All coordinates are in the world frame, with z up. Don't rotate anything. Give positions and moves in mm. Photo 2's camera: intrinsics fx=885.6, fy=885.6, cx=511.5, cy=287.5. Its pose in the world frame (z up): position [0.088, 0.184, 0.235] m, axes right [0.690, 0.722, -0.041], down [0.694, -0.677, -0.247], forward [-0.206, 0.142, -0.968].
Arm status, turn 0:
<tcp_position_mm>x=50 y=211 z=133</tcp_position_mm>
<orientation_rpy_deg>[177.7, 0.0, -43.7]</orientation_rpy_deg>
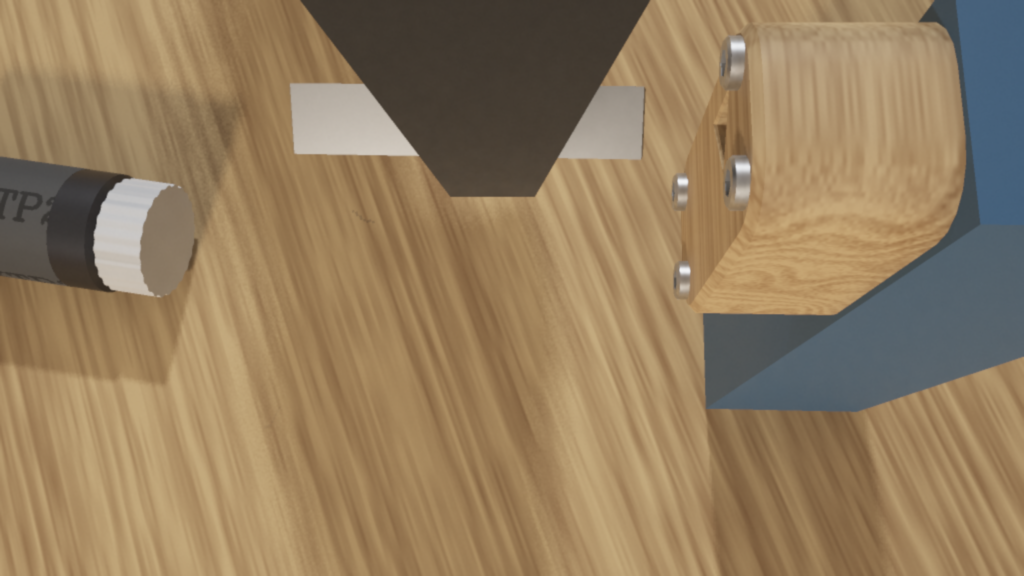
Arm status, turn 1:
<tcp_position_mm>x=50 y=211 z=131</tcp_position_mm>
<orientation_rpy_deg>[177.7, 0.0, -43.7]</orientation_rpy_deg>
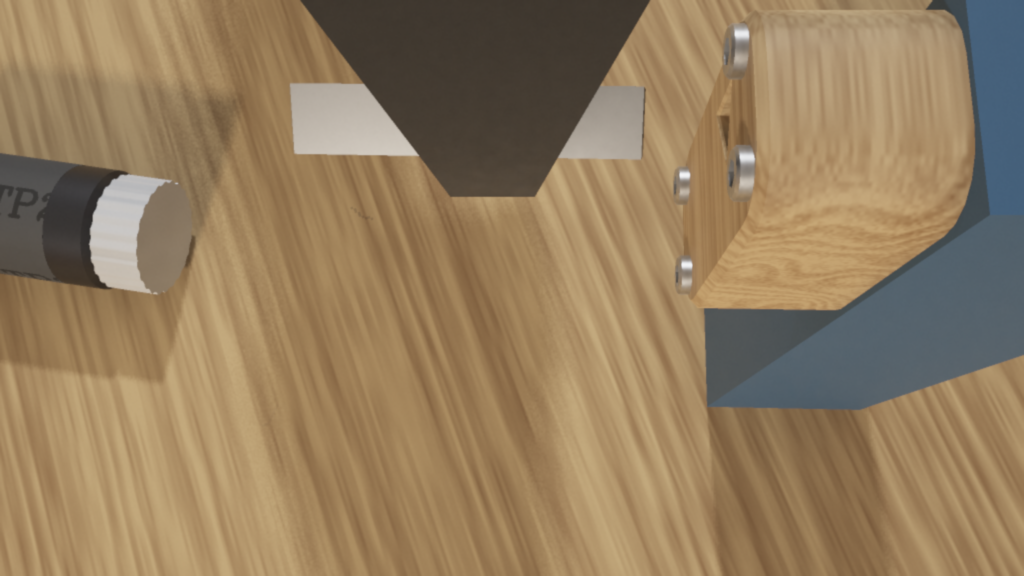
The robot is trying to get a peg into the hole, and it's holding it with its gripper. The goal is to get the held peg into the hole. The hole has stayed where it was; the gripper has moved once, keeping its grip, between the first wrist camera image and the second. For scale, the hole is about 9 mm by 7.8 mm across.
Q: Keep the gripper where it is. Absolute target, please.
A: x=50 y=211 z=131
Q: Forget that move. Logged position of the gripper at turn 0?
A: x=50 y=211 z=133
